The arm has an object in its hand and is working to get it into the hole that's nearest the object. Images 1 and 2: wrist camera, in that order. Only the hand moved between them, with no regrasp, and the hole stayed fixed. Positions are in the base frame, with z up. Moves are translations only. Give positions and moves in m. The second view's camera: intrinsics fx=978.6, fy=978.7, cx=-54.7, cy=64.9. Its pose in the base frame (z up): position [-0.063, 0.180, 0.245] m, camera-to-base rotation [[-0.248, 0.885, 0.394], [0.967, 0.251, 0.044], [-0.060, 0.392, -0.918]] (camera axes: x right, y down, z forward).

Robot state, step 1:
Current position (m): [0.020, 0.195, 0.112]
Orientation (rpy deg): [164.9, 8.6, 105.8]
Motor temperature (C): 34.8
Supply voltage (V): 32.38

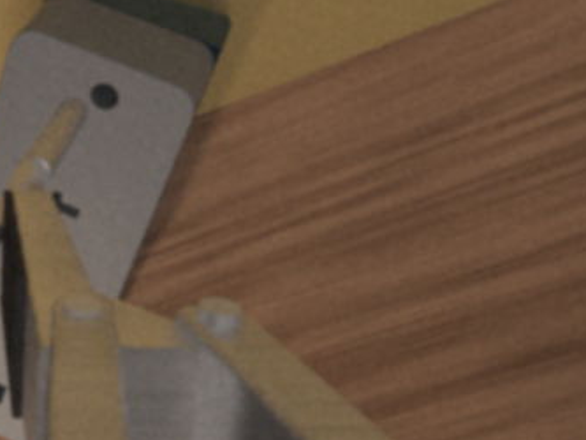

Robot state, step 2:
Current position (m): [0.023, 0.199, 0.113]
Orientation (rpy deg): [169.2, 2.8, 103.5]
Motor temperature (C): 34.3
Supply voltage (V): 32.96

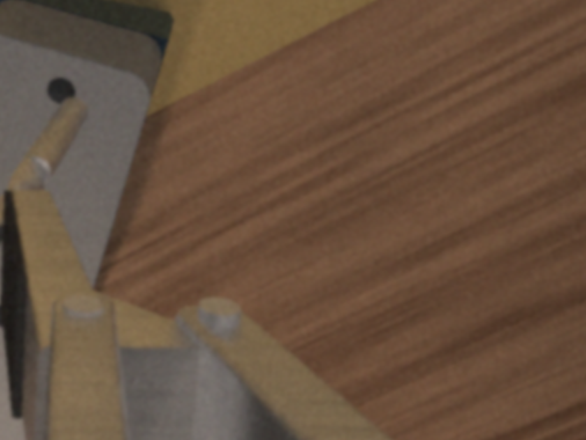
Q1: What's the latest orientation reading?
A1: [169.2, 2.8, 103.5]
